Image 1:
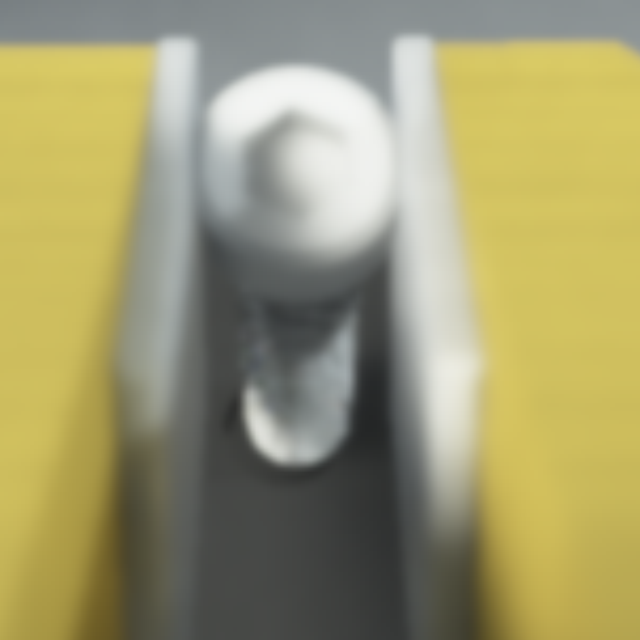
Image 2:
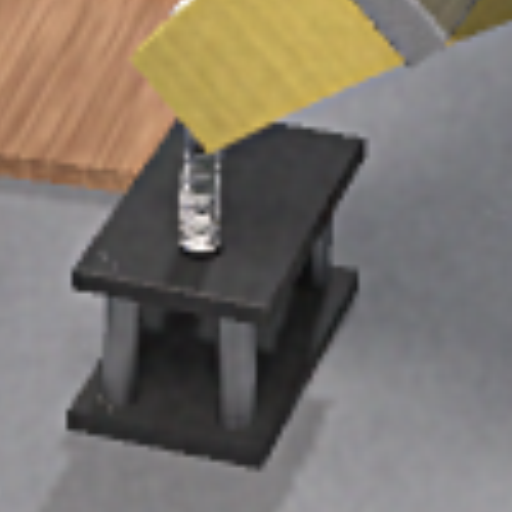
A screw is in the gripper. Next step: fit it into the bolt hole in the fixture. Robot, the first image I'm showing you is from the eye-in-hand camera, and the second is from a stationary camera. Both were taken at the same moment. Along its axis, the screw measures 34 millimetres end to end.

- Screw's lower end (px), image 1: [298, 417]

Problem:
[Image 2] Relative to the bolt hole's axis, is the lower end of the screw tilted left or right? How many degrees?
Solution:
0°
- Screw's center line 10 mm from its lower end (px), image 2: [201, 175]
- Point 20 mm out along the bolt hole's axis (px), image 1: [281, 301]
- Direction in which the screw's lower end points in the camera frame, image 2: [-0.03, 0.94, 0.33]

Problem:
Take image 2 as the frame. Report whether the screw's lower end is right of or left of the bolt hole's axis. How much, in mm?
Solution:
0 mm
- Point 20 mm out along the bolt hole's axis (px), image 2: [206, 110]
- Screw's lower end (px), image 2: [199, 243]
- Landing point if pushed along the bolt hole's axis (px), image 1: [298, 418]
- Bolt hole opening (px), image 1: [284, 427]
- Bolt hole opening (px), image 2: [200, 247]

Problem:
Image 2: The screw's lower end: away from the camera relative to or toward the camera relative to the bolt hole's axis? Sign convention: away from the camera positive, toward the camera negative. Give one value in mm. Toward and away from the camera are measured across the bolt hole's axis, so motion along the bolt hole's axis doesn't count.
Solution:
1

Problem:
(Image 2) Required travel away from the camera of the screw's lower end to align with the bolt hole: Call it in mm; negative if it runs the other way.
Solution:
-1
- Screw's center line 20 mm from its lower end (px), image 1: [297, 289]
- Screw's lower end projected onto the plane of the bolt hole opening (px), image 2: [199, 244]
